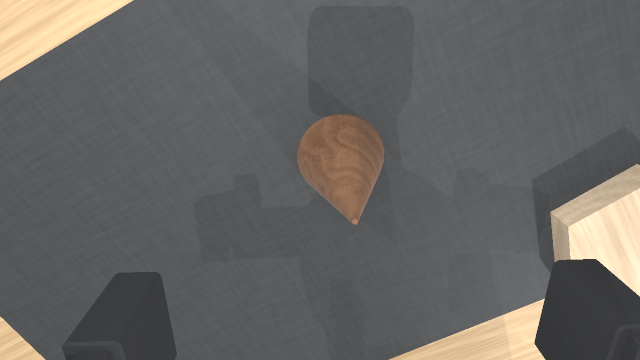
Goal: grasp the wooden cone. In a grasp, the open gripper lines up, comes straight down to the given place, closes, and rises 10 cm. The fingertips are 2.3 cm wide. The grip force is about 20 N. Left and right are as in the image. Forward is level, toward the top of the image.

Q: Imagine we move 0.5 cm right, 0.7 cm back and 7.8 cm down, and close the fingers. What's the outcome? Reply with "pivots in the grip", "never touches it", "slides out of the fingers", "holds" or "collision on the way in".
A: holds

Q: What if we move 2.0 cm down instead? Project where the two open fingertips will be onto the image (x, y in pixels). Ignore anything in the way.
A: (192, 267) and (505, 258)
